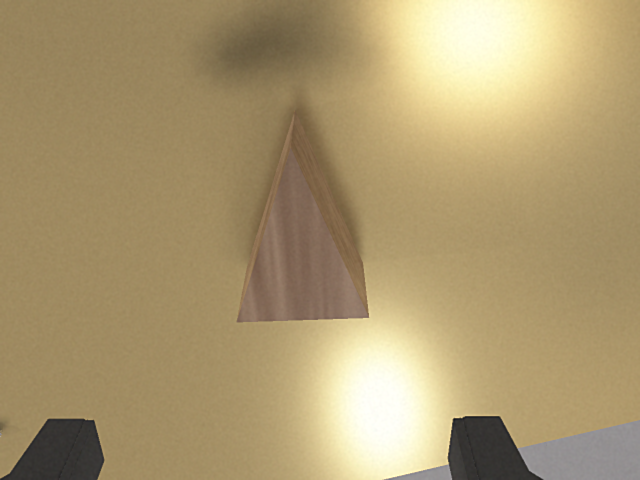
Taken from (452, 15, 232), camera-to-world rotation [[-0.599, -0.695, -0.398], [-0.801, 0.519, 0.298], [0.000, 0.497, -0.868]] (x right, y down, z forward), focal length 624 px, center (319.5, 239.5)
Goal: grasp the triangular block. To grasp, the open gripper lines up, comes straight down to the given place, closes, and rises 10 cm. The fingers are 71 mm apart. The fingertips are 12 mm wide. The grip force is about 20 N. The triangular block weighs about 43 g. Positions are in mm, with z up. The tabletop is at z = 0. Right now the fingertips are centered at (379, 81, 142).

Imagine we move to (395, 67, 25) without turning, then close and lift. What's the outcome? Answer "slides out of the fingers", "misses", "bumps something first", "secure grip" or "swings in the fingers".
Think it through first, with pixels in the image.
Open fingertips: (196, 134) and (399, 132)
Their height above the table: 25 mm
Way in: clear.
The fingers overlap it by 15 mm from their tips.
Width at the pads: 4 mm
Once gripped, the pads press on it about 20° from head-on.
Weight: about 43 g
Center of mass: (300, 241), 44 mm horizontally from the middle of where it's gripped
The pads can hold that.
Answer: secure grip
